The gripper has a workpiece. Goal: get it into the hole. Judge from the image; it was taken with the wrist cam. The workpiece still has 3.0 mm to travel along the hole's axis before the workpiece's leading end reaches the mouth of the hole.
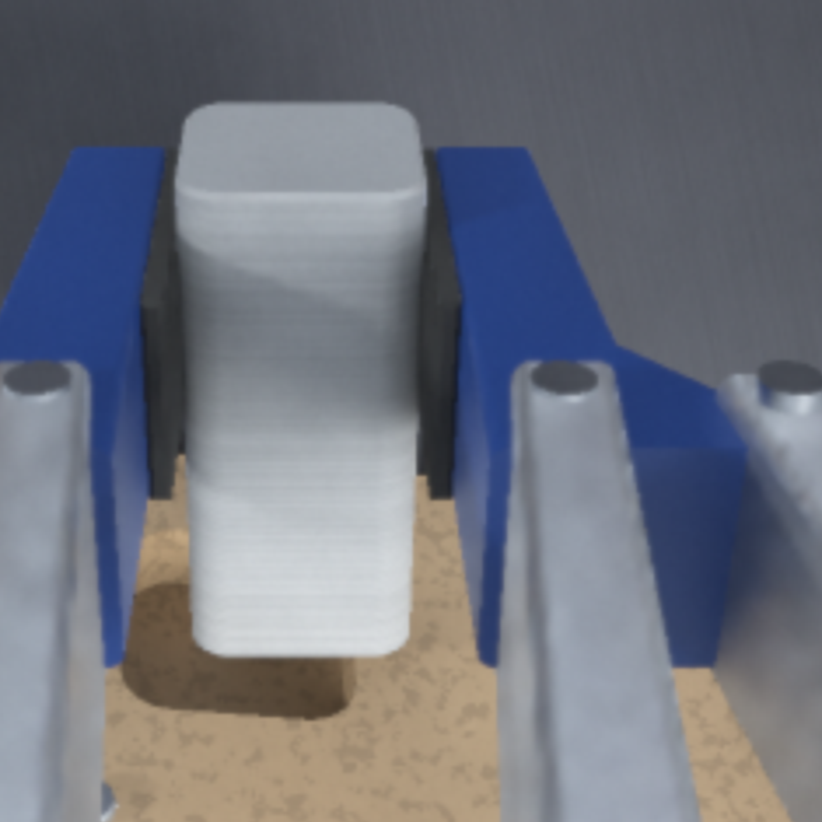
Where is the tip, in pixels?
(300, 590)
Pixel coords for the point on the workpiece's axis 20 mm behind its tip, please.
(300, 420)
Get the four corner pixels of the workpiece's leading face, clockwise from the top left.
(206, 530), (395, 530), (405, 656), (195, 656)
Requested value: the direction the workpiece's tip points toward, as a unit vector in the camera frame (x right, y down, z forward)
[0.00, 0.89, 0.46]
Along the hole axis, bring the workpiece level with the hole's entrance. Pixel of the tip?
(296, 609)
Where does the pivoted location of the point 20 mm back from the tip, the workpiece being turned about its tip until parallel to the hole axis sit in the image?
(328, 446)
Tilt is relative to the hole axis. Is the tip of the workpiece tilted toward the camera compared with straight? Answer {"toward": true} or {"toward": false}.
{"toward": true}
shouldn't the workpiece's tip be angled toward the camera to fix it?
no
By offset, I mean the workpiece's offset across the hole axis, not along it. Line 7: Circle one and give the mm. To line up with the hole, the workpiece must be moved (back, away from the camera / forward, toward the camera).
Forward, toward the camera, 2.6 mm
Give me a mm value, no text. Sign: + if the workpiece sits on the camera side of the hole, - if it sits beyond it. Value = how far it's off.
-2.6
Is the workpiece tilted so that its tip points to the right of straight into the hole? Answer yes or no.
yes
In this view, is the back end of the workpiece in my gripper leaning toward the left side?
Yes
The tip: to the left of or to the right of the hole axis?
Right
